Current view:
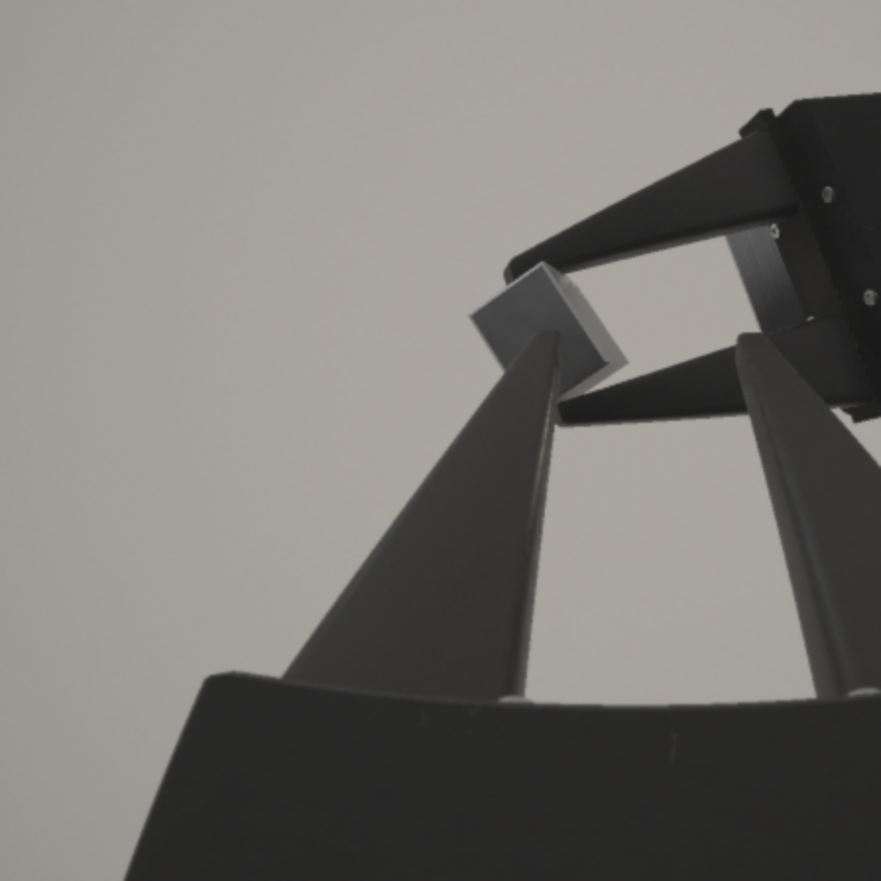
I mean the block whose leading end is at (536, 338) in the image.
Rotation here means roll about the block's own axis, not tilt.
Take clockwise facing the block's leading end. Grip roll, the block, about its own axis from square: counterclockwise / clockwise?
counterclockwise
